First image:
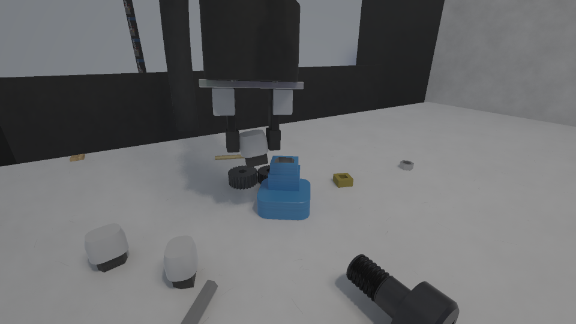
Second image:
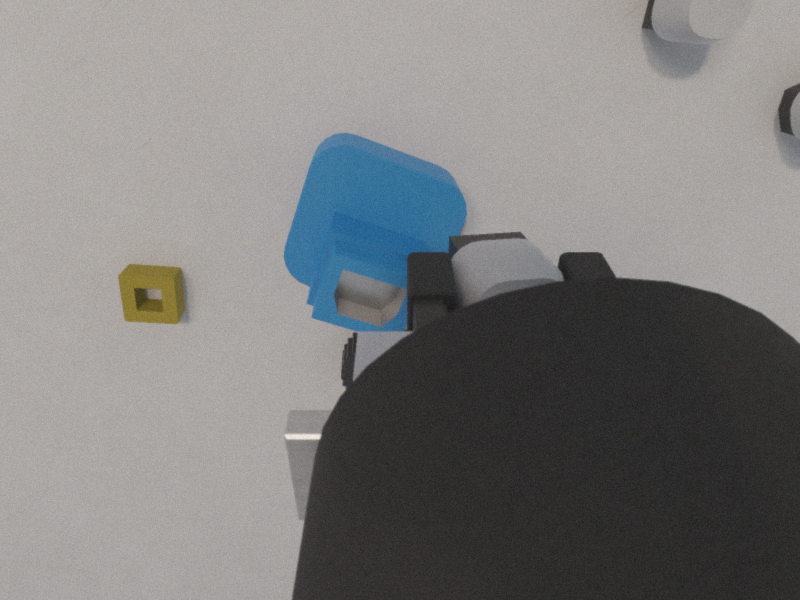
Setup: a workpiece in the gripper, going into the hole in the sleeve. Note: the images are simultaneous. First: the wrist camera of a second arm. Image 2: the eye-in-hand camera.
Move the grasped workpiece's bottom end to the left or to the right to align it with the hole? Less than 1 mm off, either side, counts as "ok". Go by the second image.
Left
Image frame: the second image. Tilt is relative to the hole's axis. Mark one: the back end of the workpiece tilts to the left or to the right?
right
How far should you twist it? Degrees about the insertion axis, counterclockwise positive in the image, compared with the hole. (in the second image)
-20.9
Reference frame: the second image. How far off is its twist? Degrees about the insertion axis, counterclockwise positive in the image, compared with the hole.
+20.9
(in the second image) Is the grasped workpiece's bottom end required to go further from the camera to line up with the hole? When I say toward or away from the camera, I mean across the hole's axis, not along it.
Yes
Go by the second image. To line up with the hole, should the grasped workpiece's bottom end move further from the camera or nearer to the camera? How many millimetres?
Further, 9.3 mm
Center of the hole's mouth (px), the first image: (284, 159)
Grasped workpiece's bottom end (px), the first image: (256, 163)
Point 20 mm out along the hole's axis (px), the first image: (284, 141)
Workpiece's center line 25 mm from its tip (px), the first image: (252, 137)
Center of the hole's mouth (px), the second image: (367, 300)
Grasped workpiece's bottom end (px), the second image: (482, 257)
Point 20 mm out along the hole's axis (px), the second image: (367, 335)
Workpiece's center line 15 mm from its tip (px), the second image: (500, 283)
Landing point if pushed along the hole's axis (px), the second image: (477, 247)
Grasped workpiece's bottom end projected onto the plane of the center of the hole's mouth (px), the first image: (257, 170)
